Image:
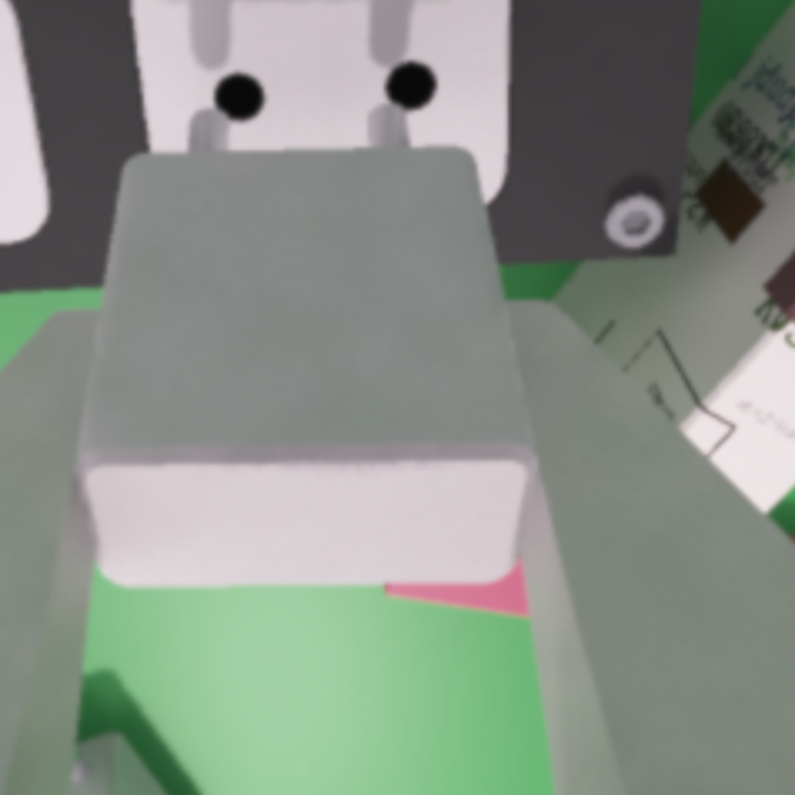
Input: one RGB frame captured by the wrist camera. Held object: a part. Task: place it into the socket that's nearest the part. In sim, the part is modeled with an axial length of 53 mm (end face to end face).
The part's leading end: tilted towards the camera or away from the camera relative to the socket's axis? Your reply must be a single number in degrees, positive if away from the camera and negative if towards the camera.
-15.0
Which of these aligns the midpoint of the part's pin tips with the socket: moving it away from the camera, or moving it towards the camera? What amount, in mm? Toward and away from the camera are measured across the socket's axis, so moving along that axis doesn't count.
Towards, 1.3 mm
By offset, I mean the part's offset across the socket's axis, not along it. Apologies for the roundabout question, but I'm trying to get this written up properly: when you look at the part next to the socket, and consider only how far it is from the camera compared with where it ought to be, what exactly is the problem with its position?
It's too far from the camera
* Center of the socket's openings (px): (324, 92)
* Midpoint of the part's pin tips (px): (297, 119)
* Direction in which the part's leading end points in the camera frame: [0.01, -0.69, 0.73]
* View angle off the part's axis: 34.7°
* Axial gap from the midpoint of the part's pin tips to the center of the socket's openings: 5.1 mm
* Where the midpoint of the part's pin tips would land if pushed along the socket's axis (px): (297, 104)
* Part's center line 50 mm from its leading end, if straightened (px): (296, 366)
